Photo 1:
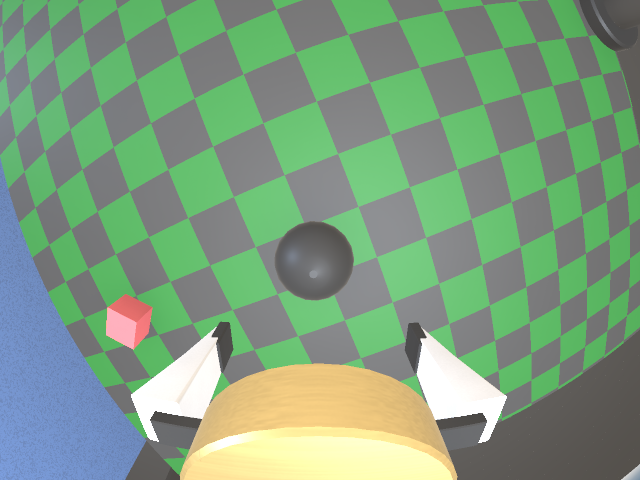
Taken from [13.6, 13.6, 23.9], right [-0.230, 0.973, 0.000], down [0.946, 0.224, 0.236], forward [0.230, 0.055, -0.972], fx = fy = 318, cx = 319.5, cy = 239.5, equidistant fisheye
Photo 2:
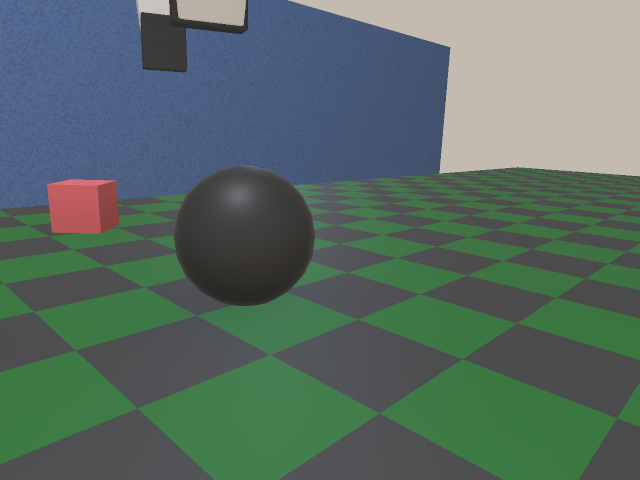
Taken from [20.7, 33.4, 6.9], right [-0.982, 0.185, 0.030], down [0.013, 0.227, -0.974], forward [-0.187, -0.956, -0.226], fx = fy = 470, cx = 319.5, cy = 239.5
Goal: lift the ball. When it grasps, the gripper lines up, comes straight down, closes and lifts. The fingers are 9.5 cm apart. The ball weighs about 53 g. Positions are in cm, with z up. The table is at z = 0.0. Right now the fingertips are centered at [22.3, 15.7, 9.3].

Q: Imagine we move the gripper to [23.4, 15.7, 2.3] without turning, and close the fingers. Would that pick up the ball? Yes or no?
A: No
